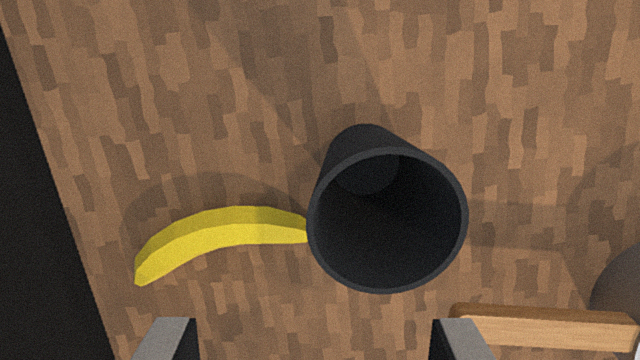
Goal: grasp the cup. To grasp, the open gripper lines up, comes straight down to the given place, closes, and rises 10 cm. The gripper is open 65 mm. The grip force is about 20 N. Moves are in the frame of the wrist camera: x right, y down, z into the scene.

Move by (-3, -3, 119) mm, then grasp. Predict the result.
A finger hits the cup on the way in.

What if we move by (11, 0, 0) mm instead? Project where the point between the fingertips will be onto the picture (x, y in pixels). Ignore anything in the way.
(354, 349)

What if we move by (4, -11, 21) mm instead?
(327, 291)
